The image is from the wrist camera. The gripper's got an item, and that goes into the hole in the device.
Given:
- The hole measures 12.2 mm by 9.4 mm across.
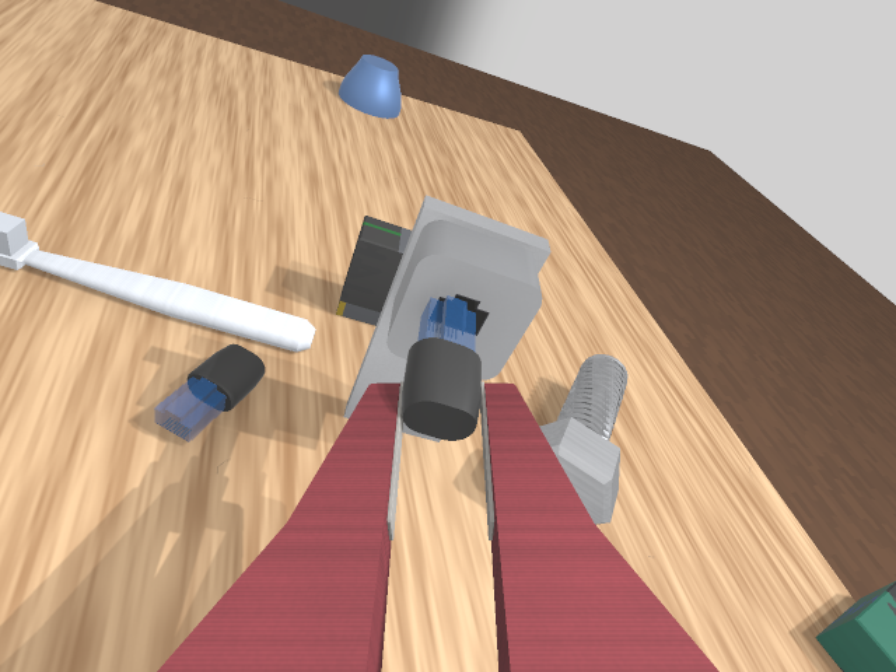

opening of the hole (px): [458, 316]
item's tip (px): [448, 314]
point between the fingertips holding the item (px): [442, 391]
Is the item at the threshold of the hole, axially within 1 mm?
yes
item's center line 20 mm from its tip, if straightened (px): [445, 372]
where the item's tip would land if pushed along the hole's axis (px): [448, 313]
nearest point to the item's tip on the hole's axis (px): [458, 317]
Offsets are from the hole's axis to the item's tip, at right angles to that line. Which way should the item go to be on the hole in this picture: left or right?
right
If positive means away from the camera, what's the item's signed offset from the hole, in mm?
-0.9 mm
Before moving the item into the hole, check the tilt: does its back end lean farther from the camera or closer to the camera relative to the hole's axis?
farther
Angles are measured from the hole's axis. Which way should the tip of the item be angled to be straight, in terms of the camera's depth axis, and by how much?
Away from the camera, 3°
